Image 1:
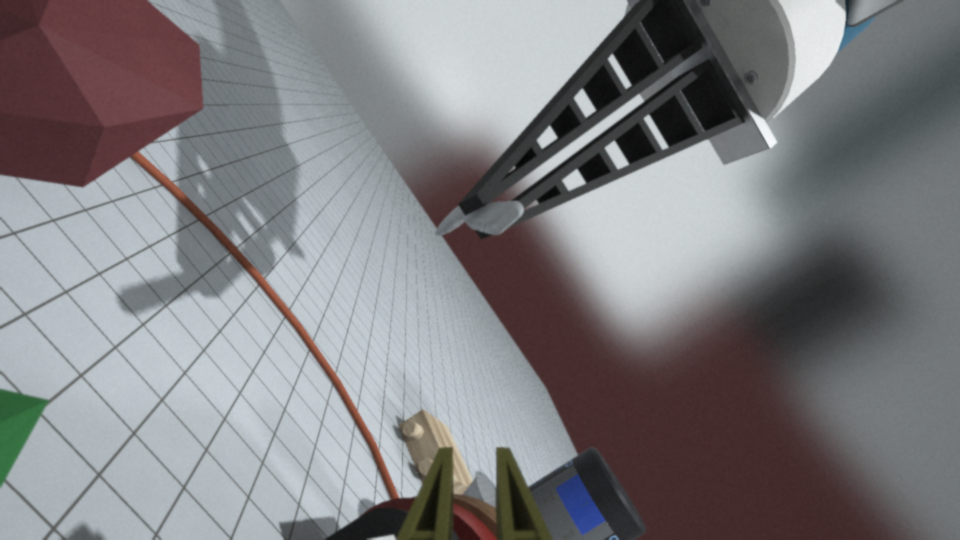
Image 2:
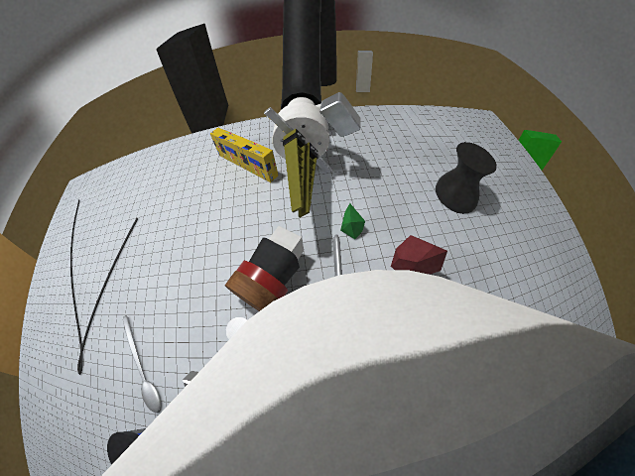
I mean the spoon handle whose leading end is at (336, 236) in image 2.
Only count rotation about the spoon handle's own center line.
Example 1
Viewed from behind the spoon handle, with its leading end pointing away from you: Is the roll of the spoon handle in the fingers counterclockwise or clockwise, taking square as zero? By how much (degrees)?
clockwise, 7°
